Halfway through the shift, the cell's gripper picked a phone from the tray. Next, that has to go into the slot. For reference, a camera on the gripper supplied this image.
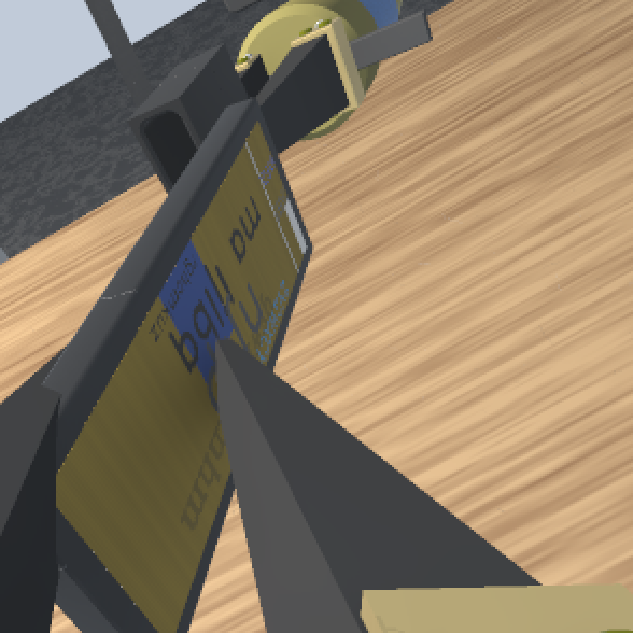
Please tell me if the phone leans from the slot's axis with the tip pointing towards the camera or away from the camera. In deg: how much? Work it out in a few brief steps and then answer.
If it were straight, the phone would be seen about 31° from end-on
It's seen about 31° from end-on
Its rear end leans 31 - 31 = 0°
Answer: 0°
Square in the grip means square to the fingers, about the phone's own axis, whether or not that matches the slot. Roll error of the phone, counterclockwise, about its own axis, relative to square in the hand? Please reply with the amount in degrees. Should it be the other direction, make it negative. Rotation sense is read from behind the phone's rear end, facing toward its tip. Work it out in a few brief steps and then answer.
Across its tip, its midline runs from (258, 185) to (285, 178)
Square in the fingers, that would run from (257, 179) to (286, 184)
So it's rolled about 27° counterclockwise
Answer: 27
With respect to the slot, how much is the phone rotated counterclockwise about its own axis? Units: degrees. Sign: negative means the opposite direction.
-3
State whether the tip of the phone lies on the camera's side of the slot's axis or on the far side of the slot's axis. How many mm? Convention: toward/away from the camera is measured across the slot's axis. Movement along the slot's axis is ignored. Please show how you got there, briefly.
Tip at (271, 182), slot at (197, 195)
Gap along the axis ≈ 4.2 mm
Pushed straight in, it lands at (275, 174)
Its miss has a component of 55.2 px towards the camera
Scale that way ≈ 2.96 px/mm
Offset = 55.2 / 2.96 = 18.6 mm
Answer: 18.6 mm to the camera's side
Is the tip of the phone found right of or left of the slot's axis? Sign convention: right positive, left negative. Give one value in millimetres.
17.1
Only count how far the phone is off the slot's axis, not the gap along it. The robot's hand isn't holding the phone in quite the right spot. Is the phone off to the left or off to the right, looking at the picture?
It's off to the right.
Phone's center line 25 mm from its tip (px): (249, 230)
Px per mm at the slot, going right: 3.3
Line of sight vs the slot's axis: 35°
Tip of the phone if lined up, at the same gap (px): (193, 202)
